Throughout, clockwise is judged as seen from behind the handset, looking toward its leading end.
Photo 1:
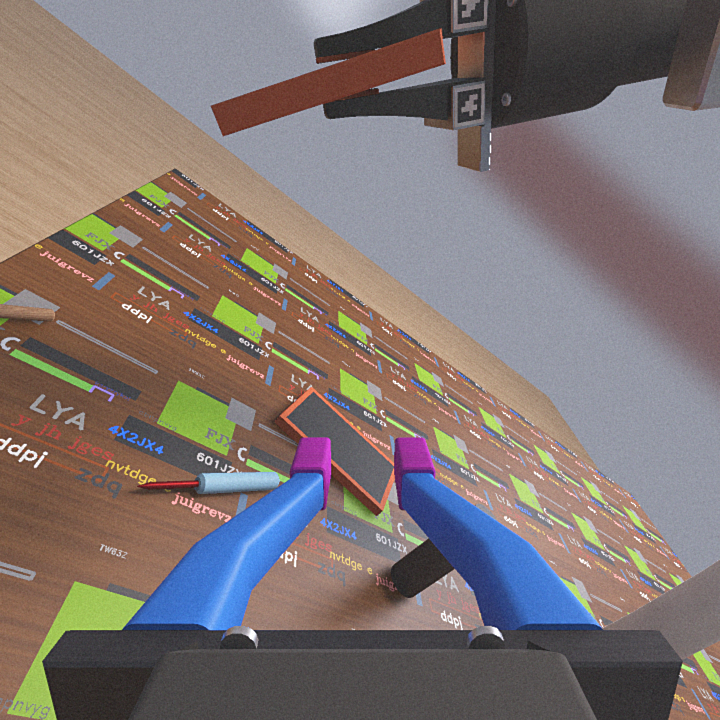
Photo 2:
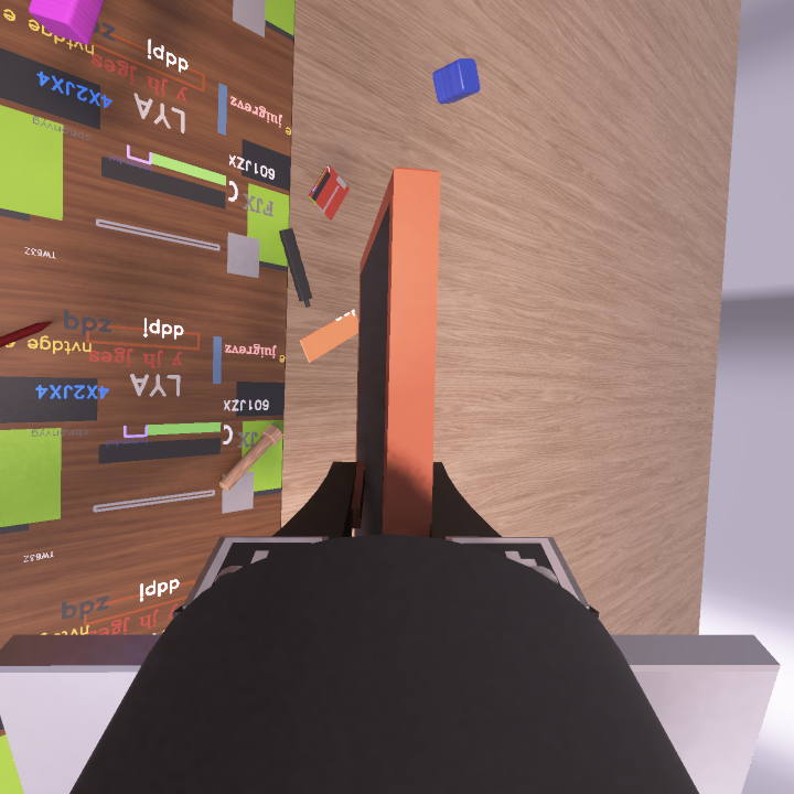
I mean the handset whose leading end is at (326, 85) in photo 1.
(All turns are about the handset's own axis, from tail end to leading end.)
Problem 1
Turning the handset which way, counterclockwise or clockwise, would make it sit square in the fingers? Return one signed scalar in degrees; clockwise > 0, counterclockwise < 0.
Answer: -8
